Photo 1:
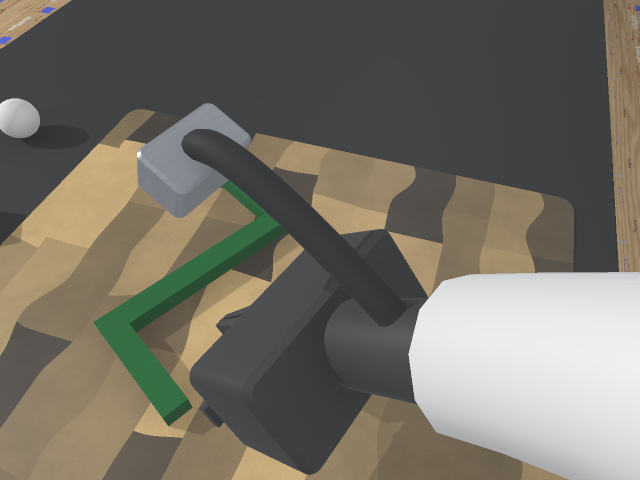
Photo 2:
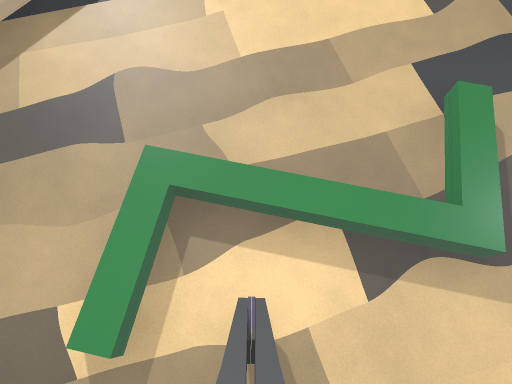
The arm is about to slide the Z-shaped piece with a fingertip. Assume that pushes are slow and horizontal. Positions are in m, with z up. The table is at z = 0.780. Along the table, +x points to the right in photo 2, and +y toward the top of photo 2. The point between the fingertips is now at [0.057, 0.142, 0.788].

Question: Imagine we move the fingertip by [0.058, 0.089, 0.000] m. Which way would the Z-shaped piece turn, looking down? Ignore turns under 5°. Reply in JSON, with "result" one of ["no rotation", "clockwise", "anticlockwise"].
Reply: {"result": "no rotation"}

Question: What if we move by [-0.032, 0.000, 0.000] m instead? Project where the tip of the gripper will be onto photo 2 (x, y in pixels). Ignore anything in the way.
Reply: [170, 307]
